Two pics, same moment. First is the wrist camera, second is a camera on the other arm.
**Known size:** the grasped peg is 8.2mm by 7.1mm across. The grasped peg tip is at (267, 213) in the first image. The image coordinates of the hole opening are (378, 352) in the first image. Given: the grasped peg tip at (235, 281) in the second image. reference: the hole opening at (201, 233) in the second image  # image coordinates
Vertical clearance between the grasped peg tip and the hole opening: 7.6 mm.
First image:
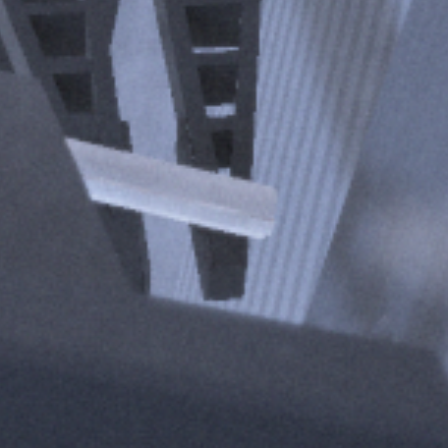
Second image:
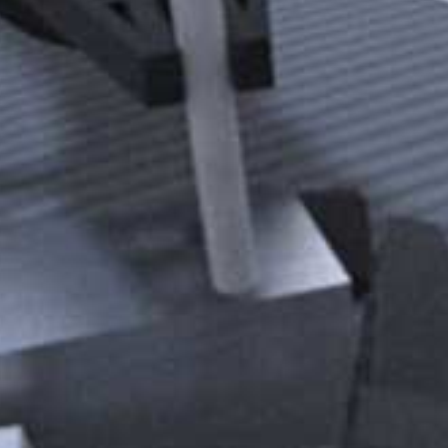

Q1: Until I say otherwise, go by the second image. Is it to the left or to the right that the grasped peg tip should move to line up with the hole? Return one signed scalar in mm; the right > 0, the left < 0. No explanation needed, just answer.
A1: -5
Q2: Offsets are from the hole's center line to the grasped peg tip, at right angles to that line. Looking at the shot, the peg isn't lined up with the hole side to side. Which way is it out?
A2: Right
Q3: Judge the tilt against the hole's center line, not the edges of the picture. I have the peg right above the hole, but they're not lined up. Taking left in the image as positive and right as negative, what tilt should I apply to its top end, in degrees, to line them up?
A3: -2°
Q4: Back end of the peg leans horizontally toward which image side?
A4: Left
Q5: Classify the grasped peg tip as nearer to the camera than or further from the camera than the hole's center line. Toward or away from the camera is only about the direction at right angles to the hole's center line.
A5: nearer
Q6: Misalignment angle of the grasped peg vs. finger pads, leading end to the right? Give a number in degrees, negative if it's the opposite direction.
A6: 2
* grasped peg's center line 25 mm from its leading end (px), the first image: (83, 169)
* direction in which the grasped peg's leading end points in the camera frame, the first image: [0.97, 0.23, 0.06]
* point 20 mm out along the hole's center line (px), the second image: (189, 134)
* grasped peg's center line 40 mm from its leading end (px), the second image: (202, 46)
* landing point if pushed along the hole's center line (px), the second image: (240, 321)
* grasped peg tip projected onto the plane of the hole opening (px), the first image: (322, 224)
